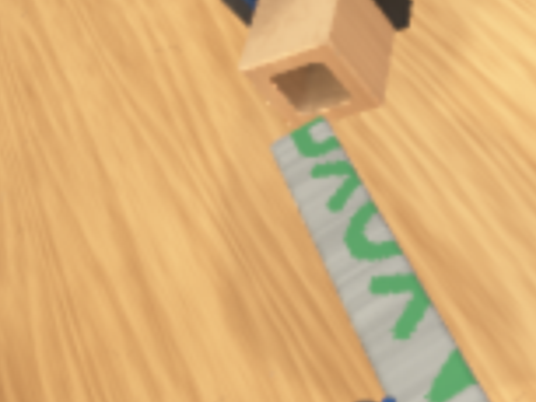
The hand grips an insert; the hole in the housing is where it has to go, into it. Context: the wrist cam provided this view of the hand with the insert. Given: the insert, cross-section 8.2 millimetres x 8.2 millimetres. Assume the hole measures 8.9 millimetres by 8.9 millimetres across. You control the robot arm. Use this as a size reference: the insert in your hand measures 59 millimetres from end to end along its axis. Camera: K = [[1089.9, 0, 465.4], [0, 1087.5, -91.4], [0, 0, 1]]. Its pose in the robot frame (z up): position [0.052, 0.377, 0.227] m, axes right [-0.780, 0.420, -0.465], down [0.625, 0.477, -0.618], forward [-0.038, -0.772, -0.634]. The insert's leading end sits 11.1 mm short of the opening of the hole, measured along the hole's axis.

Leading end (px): (307, 150)
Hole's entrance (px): (311, 89)
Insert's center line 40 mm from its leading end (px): (417, 359)
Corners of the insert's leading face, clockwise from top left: (267, 144), (323, 112), (346, 156), (292, 188)
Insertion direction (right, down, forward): [0.06, -0.63, 0.77]
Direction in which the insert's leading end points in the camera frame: [-0.40, -0.34, 0.85]
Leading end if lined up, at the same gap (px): (296, 153)
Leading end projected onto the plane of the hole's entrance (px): (321, 87)
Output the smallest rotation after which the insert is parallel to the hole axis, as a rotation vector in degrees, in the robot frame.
[0, 5, -32]
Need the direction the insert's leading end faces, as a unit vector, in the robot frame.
[0.07, -0.99, -0.14]
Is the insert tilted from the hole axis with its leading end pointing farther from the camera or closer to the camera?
Farther
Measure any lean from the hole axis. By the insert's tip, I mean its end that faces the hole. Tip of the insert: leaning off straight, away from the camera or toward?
Away
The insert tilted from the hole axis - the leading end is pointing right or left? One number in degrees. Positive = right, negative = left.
-22
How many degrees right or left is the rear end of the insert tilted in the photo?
22° right.
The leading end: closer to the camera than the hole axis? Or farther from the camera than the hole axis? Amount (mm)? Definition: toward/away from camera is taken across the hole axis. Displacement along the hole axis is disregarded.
Closer, 1.0 mm
